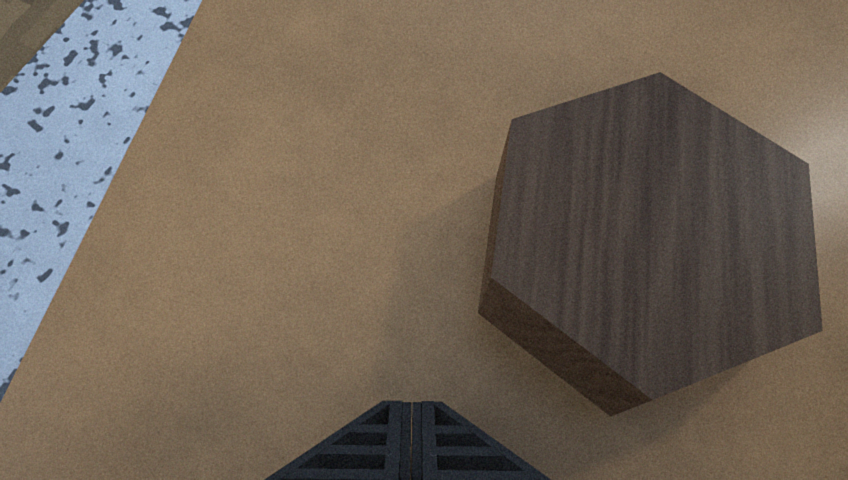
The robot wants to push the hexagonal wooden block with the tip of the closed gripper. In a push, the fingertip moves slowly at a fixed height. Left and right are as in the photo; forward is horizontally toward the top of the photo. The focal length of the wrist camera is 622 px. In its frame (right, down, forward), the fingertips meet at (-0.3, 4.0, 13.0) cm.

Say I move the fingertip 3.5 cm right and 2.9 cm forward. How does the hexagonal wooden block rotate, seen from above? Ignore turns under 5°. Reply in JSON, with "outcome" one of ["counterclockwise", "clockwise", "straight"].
{"outcome": "straight"}

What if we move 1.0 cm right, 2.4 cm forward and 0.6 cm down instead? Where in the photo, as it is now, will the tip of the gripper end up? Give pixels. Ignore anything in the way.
(456, 328)
